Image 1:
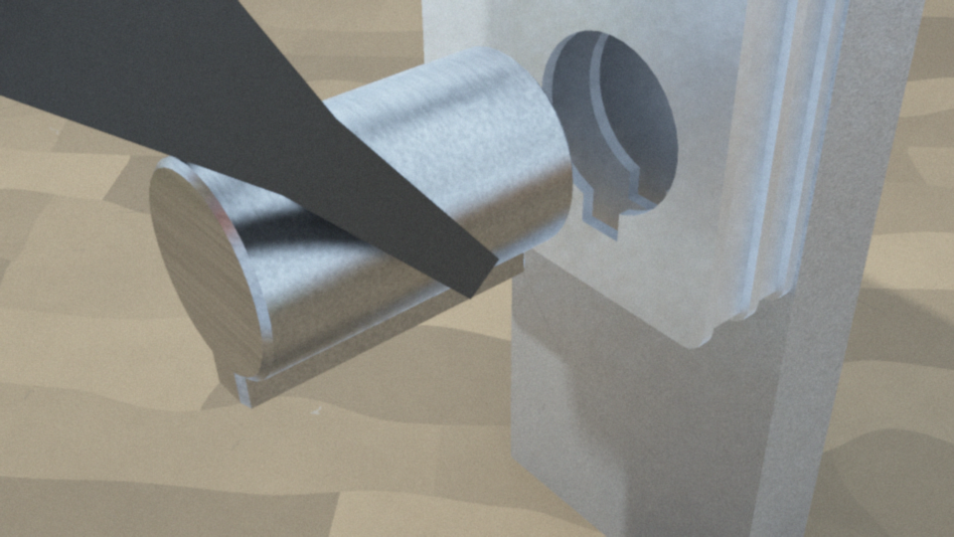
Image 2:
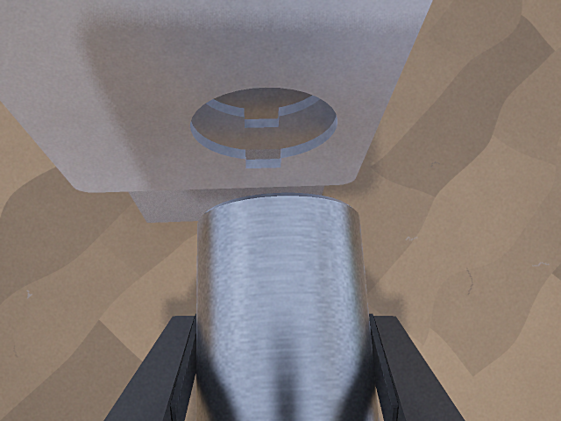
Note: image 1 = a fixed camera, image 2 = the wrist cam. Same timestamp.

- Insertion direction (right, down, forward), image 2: [-0.05, -0.94, 0.34]
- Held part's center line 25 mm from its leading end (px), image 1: [397, 192]
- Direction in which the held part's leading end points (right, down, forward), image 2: [-0.04, -0.94, 0.33]
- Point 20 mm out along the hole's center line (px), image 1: [531, 157]
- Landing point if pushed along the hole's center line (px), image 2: [273, 115]

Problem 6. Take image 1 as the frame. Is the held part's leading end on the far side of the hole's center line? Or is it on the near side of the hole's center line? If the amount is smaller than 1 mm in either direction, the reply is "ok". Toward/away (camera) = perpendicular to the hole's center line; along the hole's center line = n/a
Near side

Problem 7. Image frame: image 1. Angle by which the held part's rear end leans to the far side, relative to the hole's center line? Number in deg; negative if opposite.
0.8
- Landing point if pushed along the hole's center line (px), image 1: [615, 100]
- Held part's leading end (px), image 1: [507, 145]
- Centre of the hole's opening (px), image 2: [264, 128]
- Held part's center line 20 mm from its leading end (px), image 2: [282, 304]
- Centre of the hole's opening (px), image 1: [605, 125]
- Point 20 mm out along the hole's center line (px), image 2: [267, 198]

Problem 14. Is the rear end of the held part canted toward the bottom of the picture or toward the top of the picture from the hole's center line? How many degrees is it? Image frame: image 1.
0.3 deg down
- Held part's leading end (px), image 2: [278, 219]

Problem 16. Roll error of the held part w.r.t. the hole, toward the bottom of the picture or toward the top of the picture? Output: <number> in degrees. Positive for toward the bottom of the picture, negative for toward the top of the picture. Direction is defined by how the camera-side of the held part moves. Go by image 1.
-2.7
